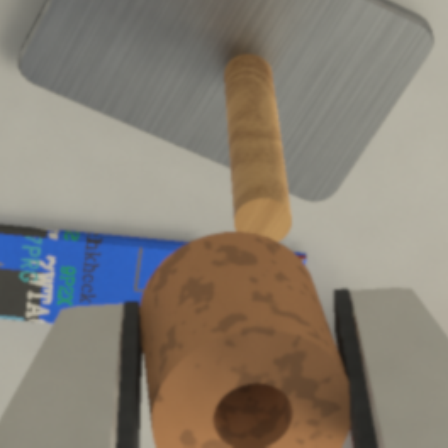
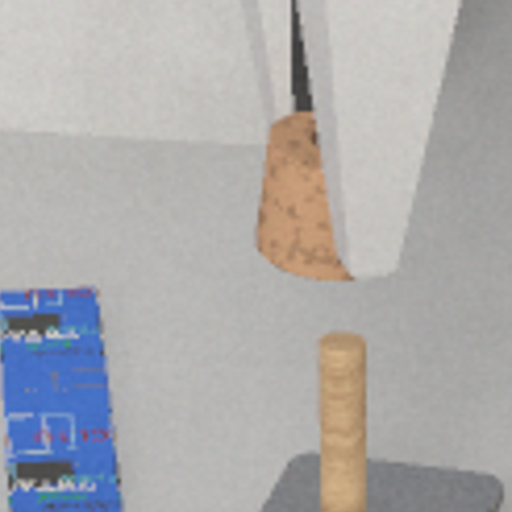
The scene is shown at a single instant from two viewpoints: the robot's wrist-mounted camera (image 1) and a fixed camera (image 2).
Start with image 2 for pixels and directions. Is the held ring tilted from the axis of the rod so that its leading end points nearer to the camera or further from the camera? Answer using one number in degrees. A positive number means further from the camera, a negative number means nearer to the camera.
3.9
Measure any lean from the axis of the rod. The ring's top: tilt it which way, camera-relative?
Away from the camera.
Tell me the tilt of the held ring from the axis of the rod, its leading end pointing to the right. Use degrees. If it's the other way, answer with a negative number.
-7.3
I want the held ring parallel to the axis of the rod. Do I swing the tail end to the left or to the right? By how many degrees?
Left, 7.3 degrees
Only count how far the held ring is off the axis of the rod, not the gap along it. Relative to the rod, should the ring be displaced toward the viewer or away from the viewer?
Toward the viewer
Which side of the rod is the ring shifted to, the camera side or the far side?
The far side, 4.1 mm.
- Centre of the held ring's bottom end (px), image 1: [228, 308]
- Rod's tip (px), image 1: [263, 222]
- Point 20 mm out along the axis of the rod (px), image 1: [275, 339]
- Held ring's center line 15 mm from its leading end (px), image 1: [248, 397]
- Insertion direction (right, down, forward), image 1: [-0.01, -0.41, 0.91]
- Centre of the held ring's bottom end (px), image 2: [321, 249]
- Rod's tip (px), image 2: [342, 341]
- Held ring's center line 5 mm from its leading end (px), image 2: [326, 219]
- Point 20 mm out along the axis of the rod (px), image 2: [341, 217]
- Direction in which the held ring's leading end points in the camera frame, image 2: [-0.08, 0.91, 0.42]
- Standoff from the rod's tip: 13.0 mm
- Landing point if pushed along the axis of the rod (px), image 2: [322, 330]
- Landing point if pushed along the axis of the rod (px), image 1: [224, 235]
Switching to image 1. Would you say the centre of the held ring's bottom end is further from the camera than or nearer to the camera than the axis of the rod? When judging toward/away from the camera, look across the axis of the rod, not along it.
Further
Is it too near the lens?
No
